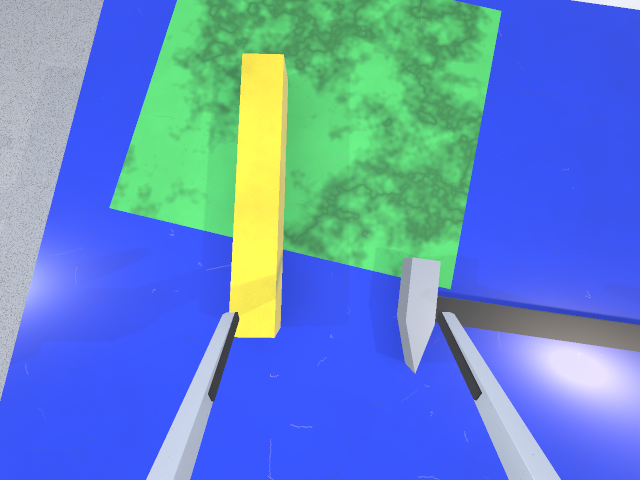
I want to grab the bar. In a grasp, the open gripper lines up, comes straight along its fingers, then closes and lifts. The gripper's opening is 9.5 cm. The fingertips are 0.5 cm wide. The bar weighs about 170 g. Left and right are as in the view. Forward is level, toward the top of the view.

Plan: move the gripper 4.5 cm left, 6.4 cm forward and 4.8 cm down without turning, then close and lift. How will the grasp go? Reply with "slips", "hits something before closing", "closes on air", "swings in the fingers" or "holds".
closes on air

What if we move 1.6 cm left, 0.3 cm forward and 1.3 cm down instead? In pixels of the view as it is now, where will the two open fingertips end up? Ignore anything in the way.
(215, 305) and (395, 305)

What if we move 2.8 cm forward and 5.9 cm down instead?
(265, 259) and (397, 259)

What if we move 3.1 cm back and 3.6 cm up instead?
(202, 433) and (492, 431)
